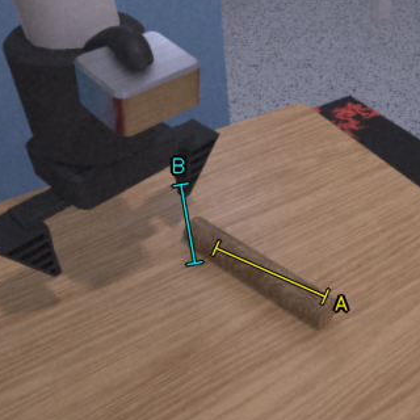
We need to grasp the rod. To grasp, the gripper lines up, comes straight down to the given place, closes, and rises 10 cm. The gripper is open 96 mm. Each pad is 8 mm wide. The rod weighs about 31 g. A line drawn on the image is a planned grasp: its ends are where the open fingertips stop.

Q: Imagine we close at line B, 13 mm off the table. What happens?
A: A finger catches its edge, and pushes it aside.
